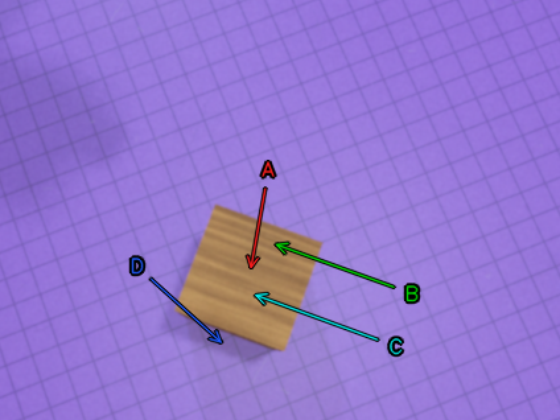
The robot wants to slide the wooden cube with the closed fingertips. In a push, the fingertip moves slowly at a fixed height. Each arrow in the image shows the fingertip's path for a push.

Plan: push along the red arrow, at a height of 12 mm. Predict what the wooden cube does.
It slides along with almost no turn.
